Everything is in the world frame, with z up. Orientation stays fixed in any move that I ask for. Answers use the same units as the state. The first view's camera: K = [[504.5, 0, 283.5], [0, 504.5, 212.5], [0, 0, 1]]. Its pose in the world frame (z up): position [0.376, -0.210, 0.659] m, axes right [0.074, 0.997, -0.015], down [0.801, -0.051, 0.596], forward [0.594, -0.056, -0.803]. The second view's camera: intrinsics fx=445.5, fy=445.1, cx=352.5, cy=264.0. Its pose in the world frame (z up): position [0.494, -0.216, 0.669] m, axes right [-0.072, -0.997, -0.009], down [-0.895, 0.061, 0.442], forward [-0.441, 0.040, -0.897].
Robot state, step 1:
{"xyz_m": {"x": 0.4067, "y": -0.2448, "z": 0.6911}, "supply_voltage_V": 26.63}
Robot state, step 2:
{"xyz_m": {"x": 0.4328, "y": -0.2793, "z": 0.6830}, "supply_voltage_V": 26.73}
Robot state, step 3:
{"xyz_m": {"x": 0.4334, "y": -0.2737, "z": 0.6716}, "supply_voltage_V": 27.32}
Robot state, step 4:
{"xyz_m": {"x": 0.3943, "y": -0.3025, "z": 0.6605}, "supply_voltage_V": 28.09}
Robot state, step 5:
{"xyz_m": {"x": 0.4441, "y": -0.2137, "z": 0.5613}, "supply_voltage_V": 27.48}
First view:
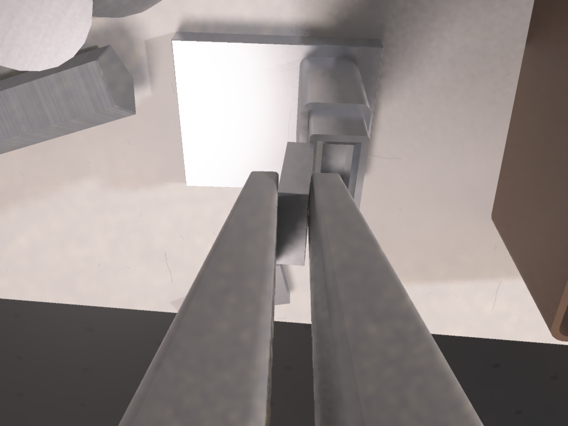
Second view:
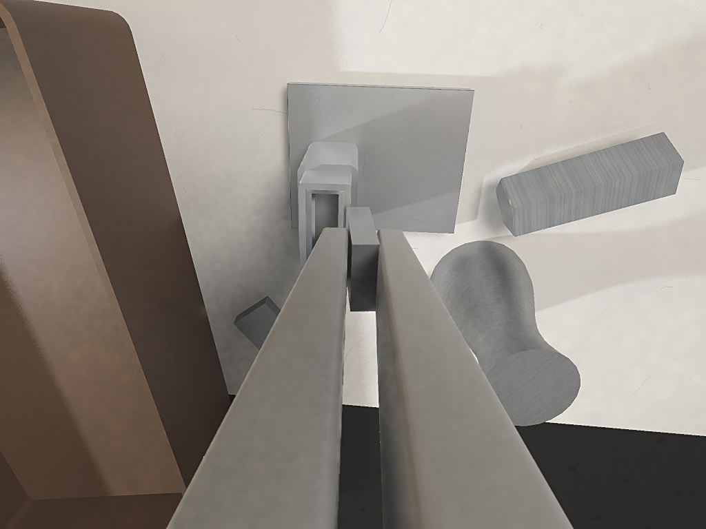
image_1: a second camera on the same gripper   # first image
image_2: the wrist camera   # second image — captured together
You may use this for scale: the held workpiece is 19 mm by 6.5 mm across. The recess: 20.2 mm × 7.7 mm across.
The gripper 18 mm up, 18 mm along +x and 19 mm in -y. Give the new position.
{"x": 0.4621, "y": -0.2327, "z": 0.5793}
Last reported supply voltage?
27.48 V
